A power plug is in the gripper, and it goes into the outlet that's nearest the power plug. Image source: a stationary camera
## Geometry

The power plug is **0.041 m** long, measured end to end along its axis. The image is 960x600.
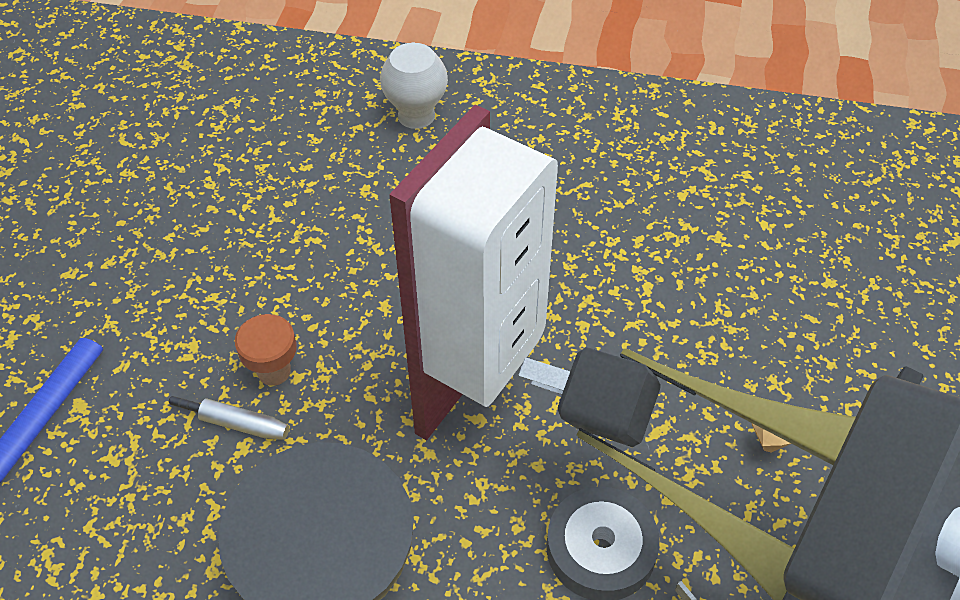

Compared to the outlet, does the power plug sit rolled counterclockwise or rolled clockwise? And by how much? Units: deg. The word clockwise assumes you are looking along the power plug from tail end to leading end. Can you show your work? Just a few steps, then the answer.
Across its leading end, its midline runs from [524, 380] to [531, 362]
Matched to the outlet, that would run from [523, 378] to [532, 364]
So it's rolled about 26° counterclockwise
Answer: 26° counterclockwise

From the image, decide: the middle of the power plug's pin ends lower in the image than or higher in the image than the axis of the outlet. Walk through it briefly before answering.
Leading end at [528, 371], outlet at [518, 327]
Gap along the axis ≈ 9.5 mm
Pushed straight in, it lands at [503, 357]
Its miss has a component of 34.1 px toward the bottom of the picture
Scale that way ≈ 3.03 px/mm
Offset = 34.1 / 3.03 = 11.3 mm
Answer: Lower

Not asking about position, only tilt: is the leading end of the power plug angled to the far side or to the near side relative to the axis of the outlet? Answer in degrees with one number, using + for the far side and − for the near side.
7

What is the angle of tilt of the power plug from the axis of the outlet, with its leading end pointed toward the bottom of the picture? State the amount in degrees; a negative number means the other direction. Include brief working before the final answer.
Leading end at [528, 371]
30 mm back along its center line: [612, 398]
If it were straight, that would be at [608, 414]
The difference has a component of 16.1 px toward the top of the picture
At about 3.15 px/mm, that's 16.1 / 3.15 = 5.1 mm
Its tail end leans asin(5.1 / 30) = 10° that way, so its leading end points toward the bottom of the picture
Answer: 10

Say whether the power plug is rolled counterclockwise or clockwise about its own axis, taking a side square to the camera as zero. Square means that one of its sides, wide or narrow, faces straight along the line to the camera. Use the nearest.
Clockwise
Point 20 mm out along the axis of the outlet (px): [570, 354]
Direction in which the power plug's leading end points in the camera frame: [-0.87, -0.26, 0.43]
